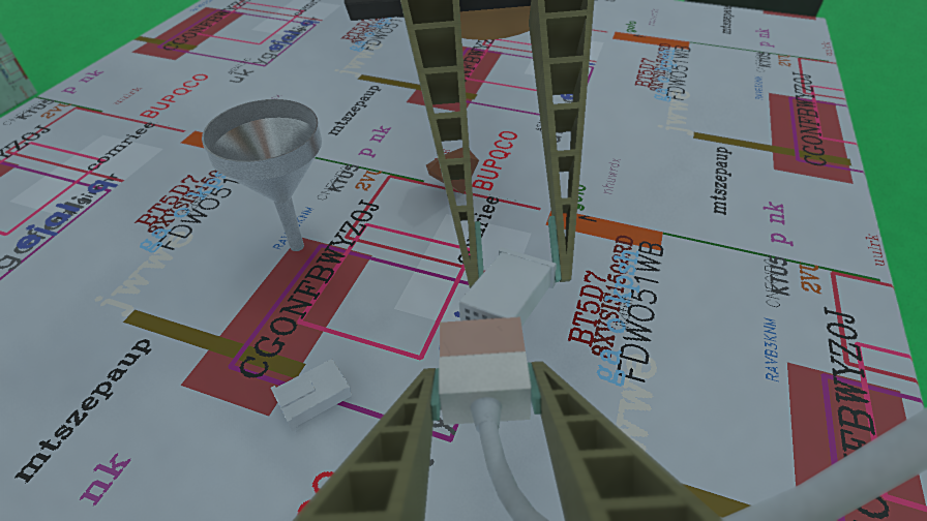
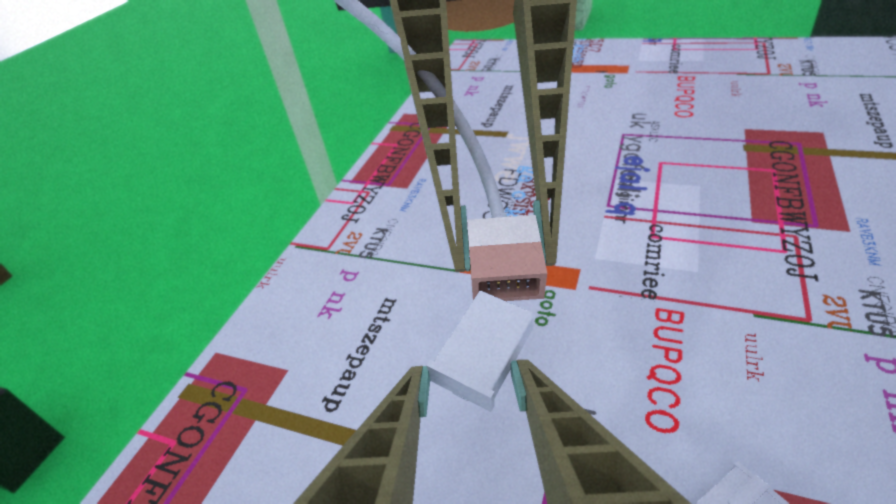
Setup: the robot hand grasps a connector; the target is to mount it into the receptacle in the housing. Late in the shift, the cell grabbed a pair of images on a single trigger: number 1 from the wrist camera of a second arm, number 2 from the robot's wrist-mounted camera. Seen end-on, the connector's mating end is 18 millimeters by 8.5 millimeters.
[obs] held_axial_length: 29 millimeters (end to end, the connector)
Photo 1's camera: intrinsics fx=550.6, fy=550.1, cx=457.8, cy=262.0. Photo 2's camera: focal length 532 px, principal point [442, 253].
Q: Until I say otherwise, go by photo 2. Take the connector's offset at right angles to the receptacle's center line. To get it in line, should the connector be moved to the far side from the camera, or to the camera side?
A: To the camera side, 1 mm.
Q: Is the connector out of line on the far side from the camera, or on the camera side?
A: On the far side from the camera, 1 mm.
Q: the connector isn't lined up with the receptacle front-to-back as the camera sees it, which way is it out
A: back, away from the camera
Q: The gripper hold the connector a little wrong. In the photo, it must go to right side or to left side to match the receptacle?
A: Right side
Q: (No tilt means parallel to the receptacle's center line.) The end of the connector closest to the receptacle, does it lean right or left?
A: It leans right.
